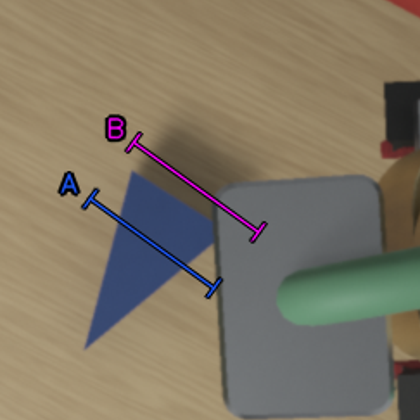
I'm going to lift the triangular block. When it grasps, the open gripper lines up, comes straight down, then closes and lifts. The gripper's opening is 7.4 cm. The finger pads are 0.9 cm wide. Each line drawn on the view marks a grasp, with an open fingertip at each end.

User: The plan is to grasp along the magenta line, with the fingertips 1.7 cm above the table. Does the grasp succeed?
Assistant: No.
